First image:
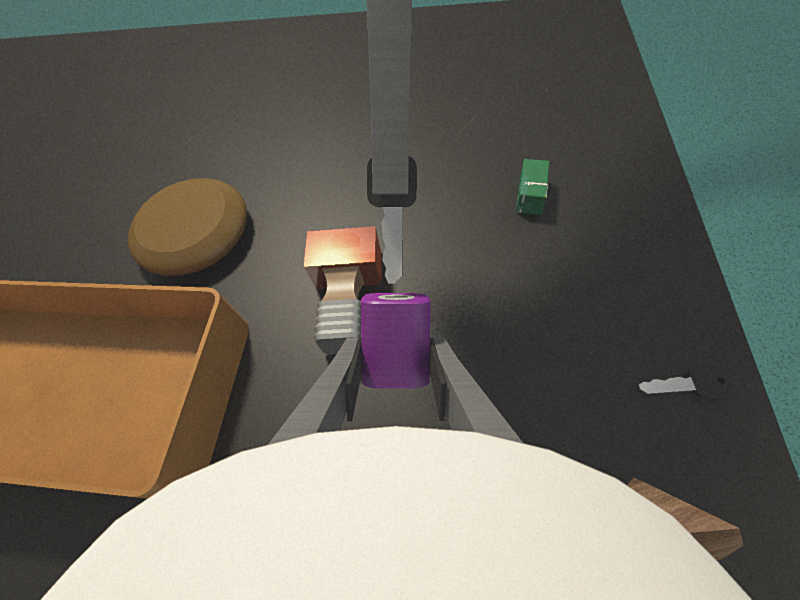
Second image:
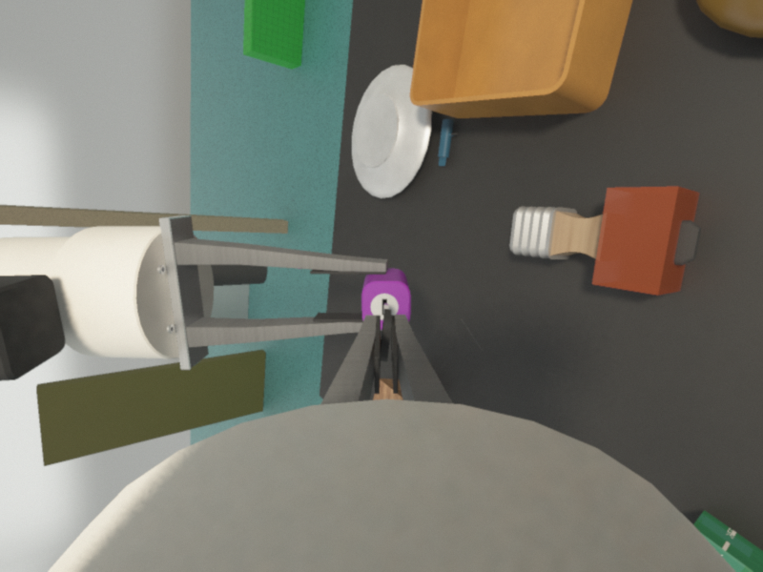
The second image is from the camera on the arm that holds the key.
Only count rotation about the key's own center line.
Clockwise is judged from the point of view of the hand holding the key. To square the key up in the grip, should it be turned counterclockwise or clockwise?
Counterclockwise
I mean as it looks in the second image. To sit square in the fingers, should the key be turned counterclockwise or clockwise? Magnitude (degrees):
6.3° counterclockwise
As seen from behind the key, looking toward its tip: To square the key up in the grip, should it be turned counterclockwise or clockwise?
Counterclockwise
